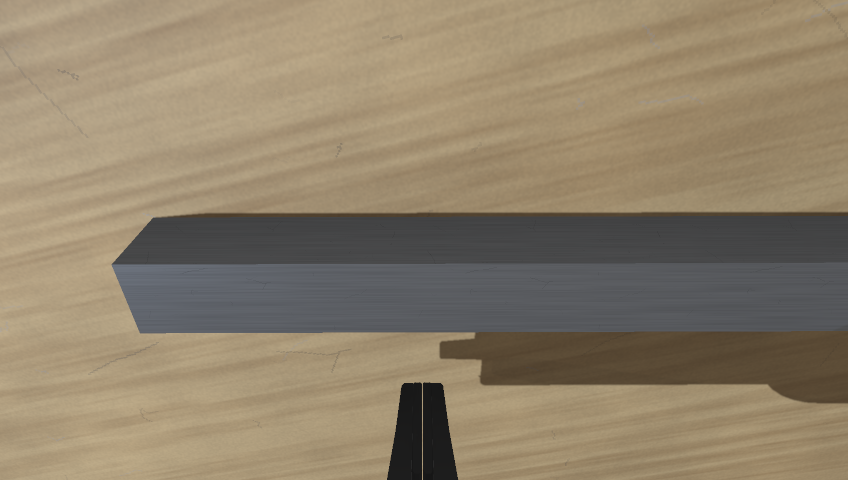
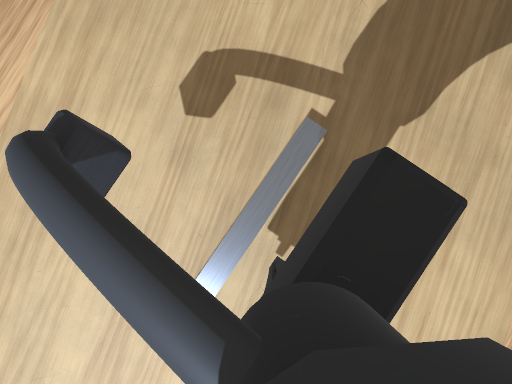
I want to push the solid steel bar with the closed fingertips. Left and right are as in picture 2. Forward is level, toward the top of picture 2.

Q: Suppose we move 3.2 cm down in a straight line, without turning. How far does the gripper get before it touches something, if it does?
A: About 1.3 cm
